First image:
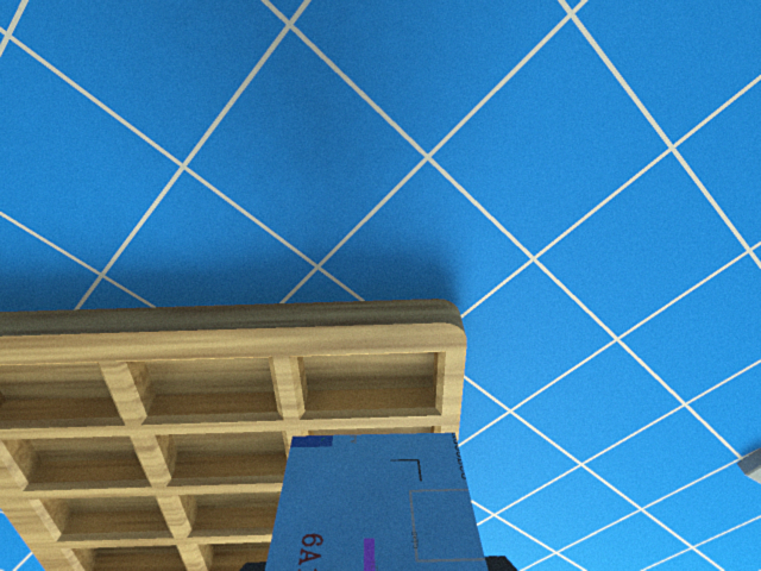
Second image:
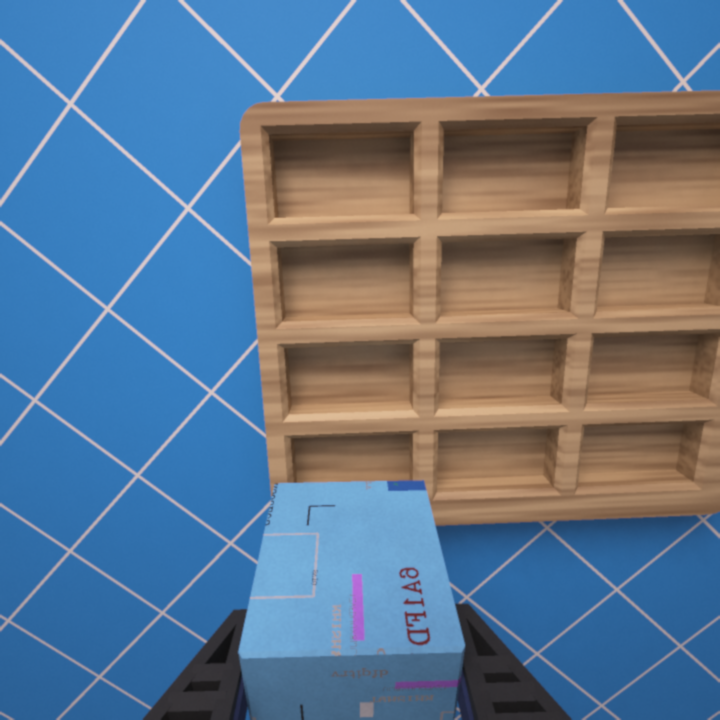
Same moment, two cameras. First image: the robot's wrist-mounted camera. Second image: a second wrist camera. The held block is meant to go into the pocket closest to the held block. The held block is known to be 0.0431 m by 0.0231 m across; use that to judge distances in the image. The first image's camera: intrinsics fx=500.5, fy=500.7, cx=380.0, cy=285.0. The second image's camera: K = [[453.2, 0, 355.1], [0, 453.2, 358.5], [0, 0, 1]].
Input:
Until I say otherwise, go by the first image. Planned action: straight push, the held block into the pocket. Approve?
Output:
Not yet. Tilt the held block's tail end 9° away from the viewer, pivoting on its leading end. Move the held block 1.4 mm to the left and 1.6 mm toward the viewer. Then slide it straight in.
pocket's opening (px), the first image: [369, 387]
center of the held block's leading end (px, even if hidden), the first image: [374, 465]
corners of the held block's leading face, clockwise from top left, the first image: [295, 436], [451, 432], [448, 493], [301, 496]
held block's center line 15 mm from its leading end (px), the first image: [375, 510]
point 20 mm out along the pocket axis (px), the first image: [369, 436]
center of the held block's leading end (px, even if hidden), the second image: [350, 511]
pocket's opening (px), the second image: [353, 469]
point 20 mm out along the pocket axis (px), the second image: [354, 499]
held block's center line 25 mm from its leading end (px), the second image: [351, 582]
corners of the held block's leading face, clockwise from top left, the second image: [277, 483], [420, 480], [417, 536], [283, 540]
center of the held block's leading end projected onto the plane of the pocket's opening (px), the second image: [349, 465]
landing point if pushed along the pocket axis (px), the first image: [373, 390]
